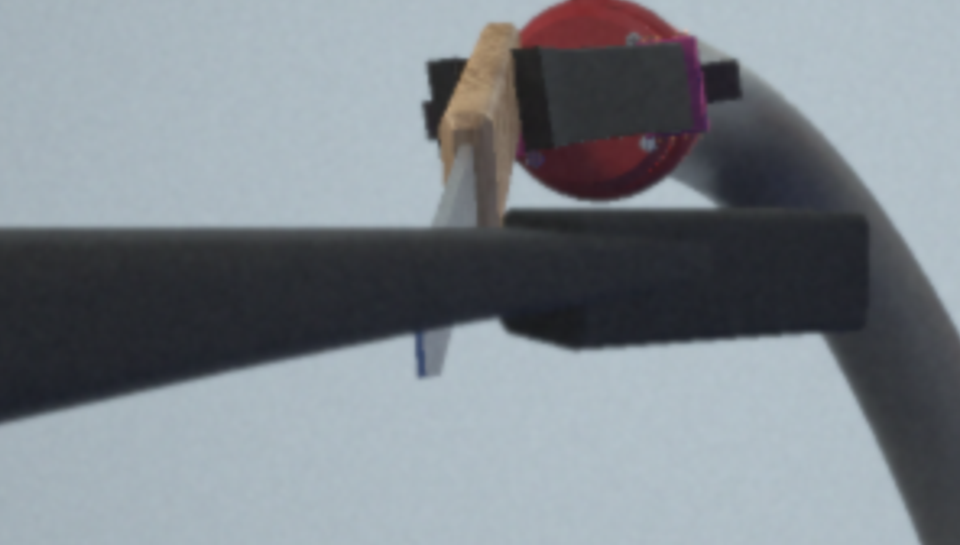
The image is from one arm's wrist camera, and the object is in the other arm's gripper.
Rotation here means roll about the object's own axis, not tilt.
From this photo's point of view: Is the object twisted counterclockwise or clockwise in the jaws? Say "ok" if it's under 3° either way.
clockwise
